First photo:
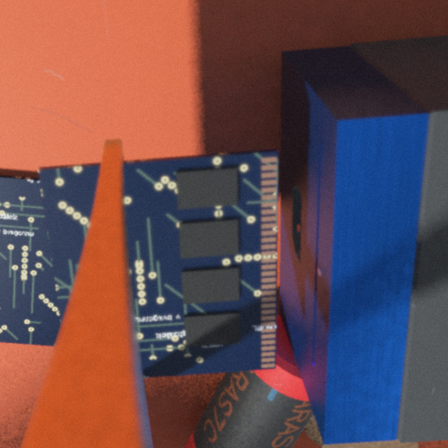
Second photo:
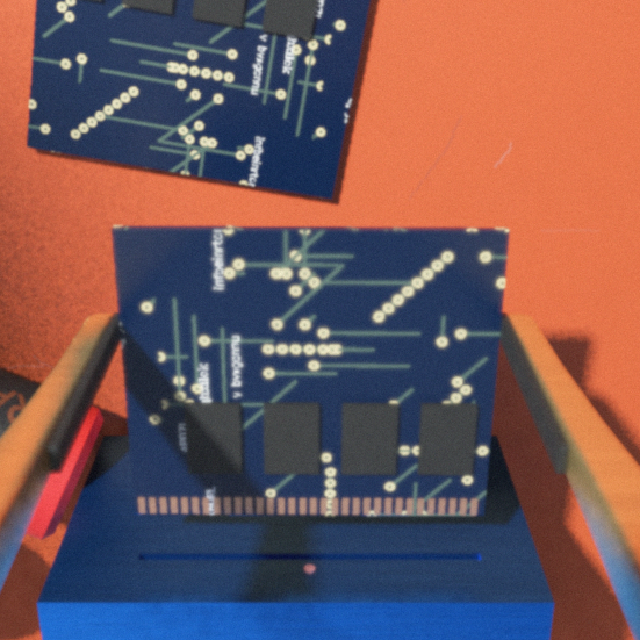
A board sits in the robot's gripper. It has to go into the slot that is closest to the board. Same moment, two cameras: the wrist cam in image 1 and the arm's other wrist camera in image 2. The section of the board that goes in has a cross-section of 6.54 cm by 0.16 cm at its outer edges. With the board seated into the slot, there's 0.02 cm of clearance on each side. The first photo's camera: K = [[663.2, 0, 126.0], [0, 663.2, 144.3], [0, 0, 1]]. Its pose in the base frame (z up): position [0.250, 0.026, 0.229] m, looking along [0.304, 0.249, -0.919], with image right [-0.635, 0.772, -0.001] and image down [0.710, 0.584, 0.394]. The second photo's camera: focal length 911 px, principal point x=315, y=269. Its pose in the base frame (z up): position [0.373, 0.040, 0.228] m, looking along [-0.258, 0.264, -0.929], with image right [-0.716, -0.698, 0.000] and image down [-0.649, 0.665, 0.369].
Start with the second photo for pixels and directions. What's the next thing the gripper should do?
It's lined up and straight, so slide it straight in.
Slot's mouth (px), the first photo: x=316, y=263
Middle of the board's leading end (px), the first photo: x=276, y=266
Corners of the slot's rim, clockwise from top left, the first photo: x=319, y=147, x=321, y=150, x=314, y=364, x=312, y=359
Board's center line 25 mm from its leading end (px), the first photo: x=179, y=273
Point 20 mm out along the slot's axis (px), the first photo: x=238, y=269
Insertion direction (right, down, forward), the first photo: [1.00, -0.08, -0.03]
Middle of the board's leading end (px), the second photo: x=309, y=513
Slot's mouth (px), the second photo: x=309, y=556
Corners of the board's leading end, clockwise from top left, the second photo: x=143, y=509, x=475, y=511, x=477, y=516, x=141, y=515
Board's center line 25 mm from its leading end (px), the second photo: x=310, y=397
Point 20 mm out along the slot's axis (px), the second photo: x=309, y=468
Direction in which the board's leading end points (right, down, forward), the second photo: [-0.01, 0.93, 0.38]
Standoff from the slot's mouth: 10 mm
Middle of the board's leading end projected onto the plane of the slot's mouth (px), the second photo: x=309, y=557
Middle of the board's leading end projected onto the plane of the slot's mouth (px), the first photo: x=316, y=263
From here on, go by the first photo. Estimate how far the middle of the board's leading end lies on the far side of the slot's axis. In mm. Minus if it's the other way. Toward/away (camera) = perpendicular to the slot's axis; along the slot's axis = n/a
0
